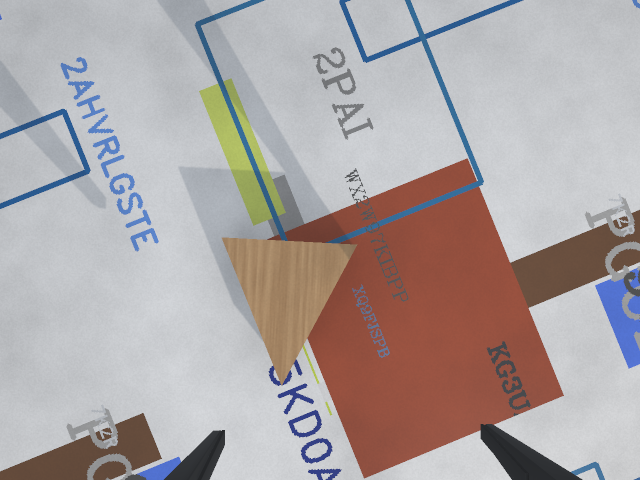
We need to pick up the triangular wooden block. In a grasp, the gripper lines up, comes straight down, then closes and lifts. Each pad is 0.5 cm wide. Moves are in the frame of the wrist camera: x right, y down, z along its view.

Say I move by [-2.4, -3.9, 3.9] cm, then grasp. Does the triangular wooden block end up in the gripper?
Yes

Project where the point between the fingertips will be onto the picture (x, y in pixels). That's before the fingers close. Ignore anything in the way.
[286, 291]

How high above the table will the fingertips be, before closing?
1.1 cm
